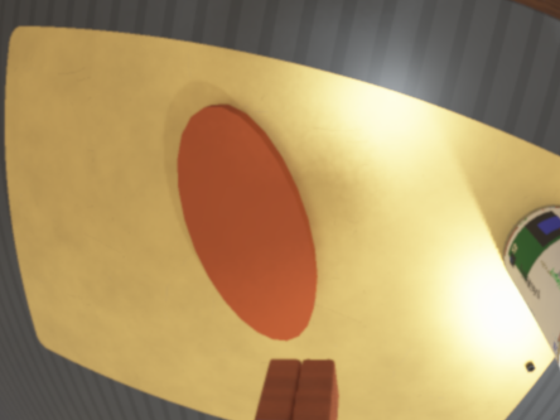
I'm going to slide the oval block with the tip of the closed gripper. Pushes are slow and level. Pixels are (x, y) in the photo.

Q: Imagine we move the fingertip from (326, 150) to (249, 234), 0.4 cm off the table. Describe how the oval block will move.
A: It slides along with almost no turn.
